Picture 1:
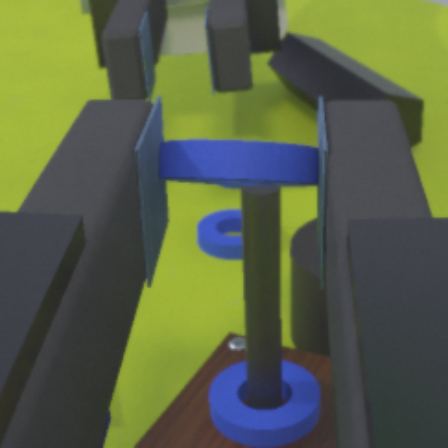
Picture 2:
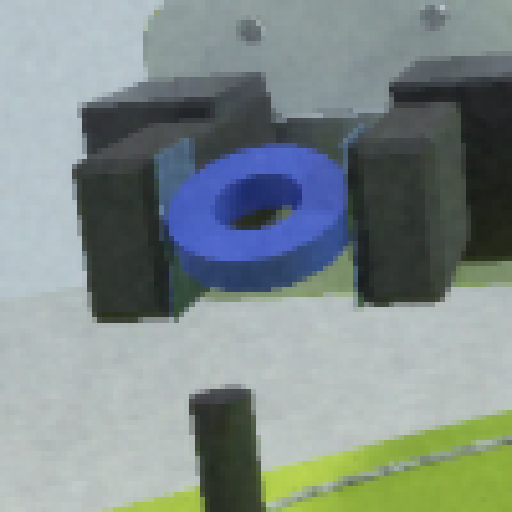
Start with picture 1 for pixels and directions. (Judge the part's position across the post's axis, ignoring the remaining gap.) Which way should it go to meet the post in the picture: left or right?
Right
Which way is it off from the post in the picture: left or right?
Left
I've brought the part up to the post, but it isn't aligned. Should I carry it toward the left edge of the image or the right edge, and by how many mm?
The right edge, 3.8 mm
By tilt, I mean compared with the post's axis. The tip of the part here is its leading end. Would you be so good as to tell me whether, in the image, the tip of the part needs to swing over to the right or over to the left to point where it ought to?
It needs to swing 3° over to the right.
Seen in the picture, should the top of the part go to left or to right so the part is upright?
left
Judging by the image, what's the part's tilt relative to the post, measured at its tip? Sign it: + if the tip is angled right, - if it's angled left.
-3°
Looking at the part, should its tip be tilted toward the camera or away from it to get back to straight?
away
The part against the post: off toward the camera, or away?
toward the camera
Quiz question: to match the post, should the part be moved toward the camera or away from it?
Away from it
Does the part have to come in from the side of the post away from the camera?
No
